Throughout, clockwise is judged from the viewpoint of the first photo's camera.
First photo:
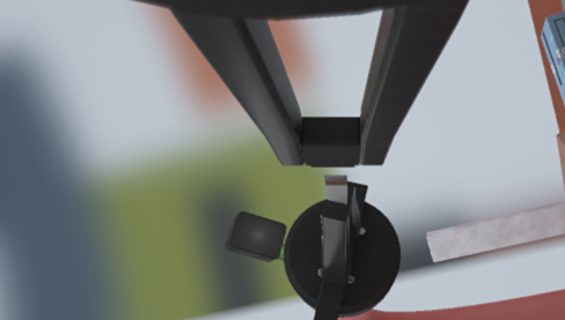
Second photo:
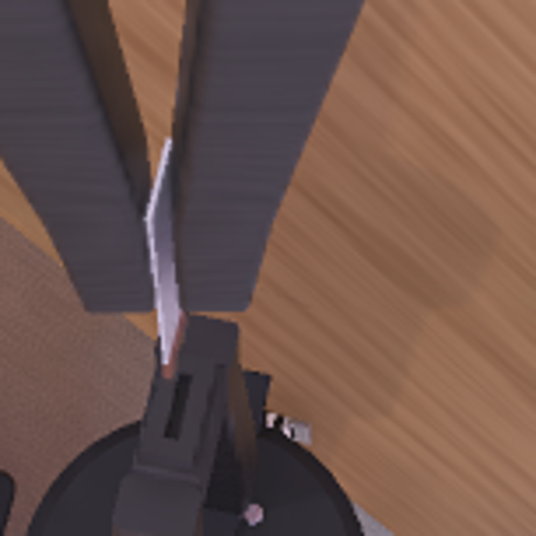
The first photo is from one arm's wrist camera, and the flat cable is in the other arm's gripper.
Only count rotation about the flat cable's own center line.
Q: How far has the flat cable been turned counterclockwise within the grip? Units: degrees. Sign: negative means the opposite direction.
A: +13
